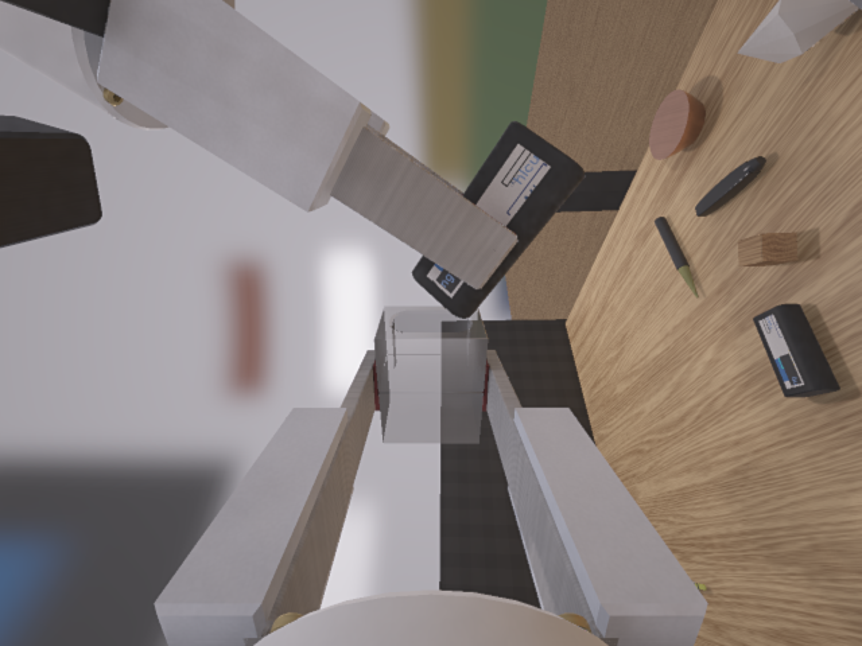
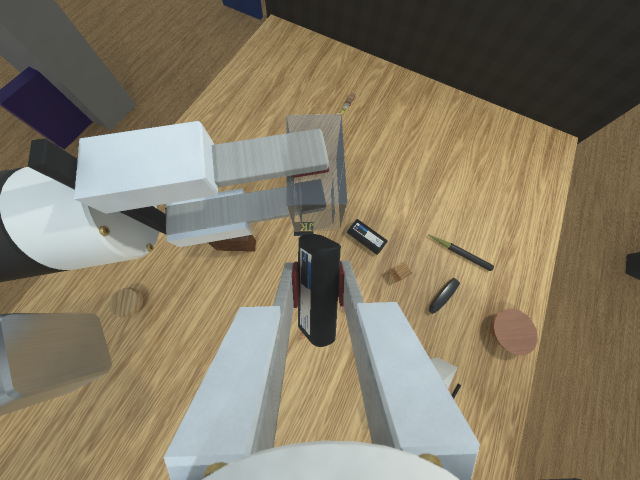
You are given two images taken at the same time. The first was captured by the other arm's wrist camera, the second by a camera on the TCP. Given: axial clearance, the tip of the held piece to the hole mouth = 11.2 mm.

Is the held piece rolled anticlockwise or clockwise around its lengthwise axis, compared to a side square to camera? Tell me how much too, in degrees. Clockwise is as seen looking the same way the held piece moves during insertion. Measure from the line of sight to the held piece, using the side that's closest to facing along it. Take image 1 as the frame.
clockwise, 16.1°

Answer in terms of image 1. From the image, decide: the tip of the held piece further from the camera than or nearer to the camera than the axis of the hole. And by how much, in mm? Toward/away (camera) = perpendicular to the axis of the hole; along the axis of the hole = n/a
further, 1 mm

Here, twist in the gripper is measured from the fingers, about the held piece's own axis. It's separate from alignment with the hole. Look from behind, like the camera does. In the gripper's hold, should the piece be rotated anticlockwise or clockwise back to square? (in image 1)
It should be rotated anticlockwise by 30.1 degrees.

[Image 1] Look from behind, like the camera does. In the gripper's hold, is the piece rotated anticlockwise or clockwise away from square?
It's rotated clockwise by 30.1 degrees.

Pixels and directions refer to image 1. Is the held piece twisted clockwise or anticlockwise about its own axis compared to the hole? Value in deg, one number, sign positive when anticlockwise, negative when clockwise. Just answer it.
-31.0

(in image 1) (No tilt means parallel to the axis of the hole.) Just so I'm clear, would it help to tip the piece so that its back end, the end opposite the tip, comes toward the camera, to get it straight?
No

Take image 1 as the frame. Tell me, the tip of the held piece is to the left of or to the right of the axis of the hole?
right

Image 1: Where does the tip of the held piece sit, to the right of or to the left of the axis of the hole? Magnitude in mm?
right, 4 mm

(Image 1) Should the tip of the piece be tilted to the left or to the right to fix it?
The tip should be tilted to the right.

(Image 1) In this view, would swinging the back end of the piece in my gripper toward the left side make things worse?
No
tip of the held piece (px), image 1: [440, 294]
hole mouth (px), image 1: [430, 320]
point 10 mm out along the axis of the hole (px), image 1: [430, 298]
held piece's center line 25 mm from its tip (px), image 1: [478, 243]
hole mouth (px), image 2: [317, 219]
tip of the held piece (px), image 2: [318, 240]
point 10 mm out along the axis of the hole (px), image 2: [317, 236]
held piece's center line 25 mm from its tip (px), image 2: [317, 280]
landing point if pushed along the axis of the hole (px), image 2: [318, 222]
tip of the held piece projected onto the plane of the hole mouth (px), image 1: [440, 320]
